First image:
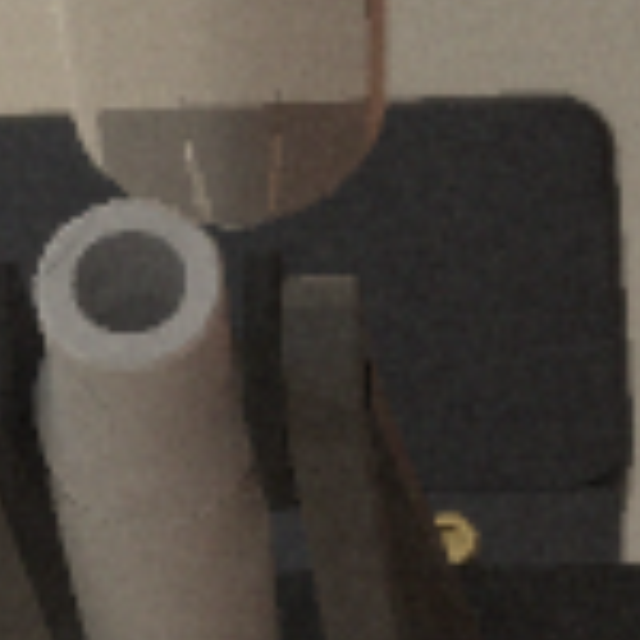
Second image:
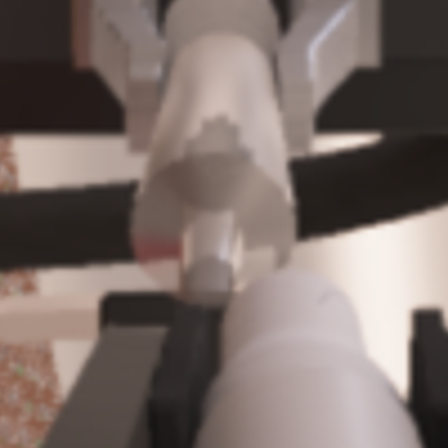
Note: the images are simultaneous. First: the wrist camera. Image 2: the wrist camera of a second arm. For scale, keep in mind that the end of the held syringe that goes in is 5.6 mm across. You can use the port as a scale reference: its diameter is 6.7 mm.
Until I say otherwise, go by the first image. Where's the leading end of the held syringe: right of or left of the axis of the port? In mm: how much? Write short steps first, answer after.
Tip at [236, 193], port at [129, 281]
Gap along the axis ≈ 9.9 mm
Pushed straight in, it lands at [242, 274]
Its miss has a component of 113.6 px right
Scale that way ≈ 17.16 px/mm
Offset = 113.6 / 17.16 = 6.6 mm
Answer: Right, 6.6 mm
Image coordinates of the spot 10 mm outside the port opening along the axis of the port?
[117, 201]
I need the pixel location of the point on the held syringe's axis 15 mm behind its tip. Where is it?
[226, 54]
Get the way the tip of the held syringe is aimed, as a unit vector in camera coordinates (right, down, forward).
[0.09, 0.53, 0.84]
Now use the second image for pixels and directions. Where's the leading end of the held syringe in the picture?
[210, 279]
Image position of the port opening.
[291, 331]
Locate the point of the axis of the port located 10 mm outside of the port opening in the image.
[285, 282]
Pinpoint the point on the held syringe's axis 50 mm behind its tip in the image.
[218, 130]
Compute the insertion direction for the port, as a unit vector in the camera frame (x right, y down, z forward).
[0.07, 0.19, -0.98]
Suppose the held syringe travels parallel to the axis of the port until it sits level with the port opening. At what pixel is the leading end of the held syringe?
[208, 327]
